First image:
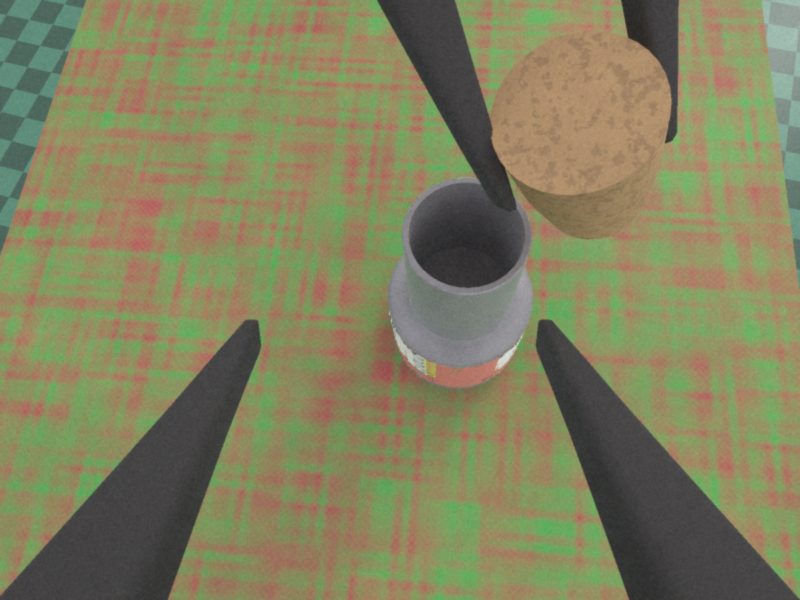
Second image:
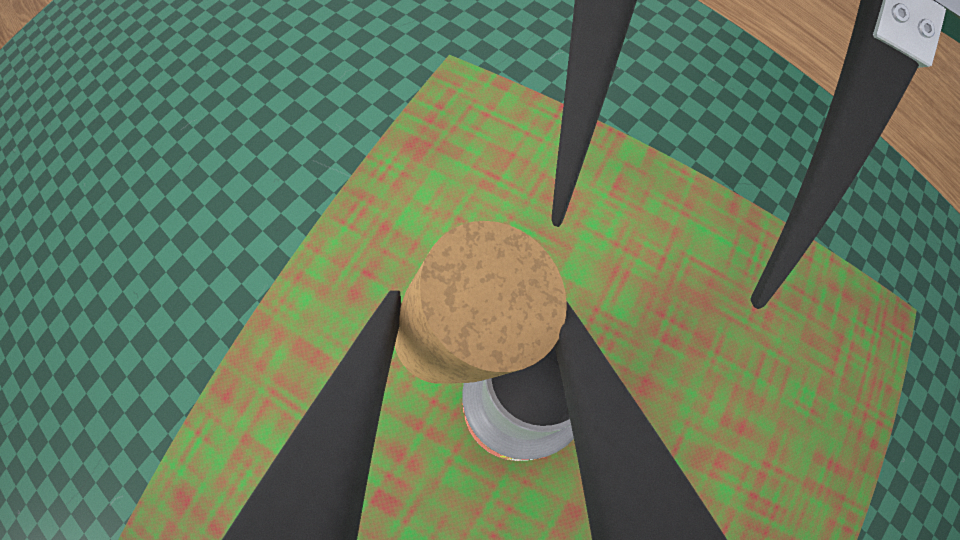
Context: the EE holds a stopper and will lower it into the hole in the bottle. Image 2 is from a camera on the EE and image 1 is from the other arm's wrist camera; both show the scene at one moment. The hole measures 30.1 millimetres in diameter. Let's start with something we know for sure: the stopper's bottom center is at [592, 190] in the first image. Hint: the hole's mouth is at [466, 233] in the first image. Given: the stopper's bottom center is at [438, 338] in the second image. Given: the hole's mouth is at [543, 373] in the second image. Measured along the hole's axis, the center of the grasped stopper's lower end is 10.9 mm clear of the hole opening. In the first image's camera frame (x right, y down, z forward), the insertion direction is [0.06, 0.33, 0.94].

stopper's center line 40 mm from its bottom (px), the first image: [576, 114]
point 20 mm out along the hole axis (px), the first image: [470, 194]
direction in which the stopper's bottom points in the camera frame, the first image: [0.36, 0.18, 0.91]
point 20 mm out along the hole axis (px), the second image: [554, 359]
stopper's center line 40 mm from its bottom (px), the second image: [494, 295]
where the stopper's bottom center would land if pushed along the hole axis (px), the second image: [440, 347]
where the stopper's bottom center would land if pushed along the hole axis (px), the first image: [582, 212]

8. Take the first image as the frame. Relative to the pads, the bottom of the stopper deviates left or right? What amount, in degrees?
right, 20.1°

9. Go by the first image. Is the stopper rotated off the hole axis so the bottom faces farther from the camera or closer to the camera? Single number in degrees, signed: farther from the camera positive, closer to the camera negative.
13.6

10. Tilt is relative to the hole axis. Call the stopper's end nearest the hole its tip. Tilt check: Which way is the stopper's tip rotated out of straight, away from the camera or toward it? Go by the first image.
The tip is rotated 13.6° away from the camera.

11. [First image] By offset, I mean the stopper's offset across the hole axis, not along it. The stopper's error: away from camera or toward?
Away from the camera.

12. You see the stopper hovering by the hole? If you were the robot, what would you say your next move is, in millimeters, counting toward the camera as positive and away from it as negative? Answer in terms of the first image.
+15 mm

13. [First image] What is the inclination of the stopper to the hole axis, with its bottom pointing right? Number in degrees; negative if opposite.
14.5

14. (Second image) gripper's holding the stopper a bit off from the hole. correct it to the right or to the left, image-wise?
to the right

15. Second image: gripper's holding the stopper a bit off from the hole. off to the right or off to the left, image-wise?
to the left
